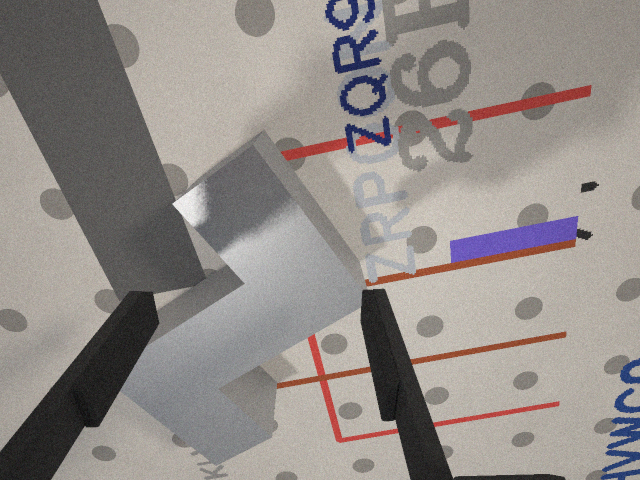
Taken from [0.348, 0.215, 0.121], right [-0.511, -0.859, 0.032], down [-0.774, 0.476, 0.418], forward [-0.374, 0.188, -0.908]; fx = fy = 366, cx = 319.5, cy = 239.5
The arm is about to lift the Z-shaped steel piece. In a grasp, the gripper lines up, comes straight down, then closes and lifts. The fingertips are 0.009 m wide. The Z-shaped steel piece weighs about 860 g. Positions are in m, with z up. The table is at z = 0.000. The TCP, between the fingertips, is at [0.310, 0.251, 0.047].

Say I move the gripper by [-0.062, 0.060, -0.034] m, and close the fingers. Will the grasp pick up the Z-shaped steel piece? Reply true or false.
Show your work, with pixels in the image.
Open fingertips: [176, 429] and [294, 426]
Their height above the table: 0.014 m
Way in: clear.
The fingers overlap it by 0.013 m from their tips.
They meet a corner or a slope.
That's too steep for friction to hold.
Answer: false

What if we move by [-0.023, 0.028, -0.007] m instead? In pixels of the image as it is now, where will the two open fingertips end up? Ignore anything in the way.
[145, 391] and [311, 388]
